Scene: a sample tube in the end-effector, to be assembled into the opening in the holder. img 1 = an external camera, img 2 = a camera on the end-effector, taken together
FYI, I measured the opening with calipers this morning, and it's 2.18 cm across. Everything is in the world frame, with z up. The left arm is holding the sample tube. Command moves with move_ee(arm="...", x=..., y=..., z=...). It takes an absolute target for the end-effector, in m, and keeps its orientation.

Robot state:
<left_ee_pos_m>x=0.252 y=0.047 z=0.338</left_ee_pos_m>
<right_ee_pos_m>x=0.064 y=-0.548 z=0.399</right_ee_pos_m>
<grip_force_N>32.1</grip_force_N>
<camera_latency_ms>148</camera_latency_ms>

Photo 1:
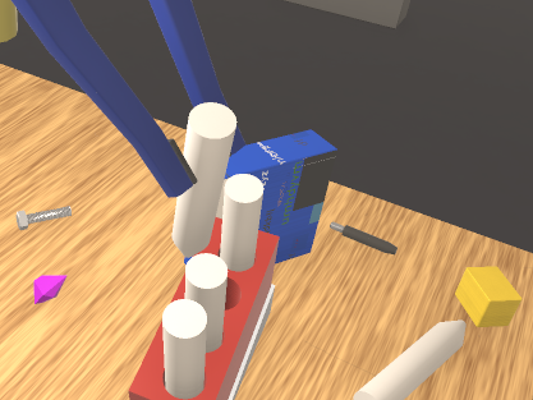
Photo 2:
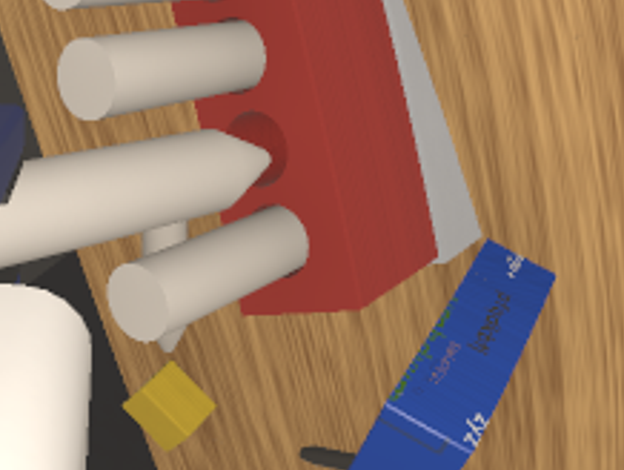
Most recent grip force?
32.1 N
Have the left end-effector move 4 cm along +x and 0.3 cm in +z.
move_ee(arm="left", x=0.292, y=0.047, z=0.341)
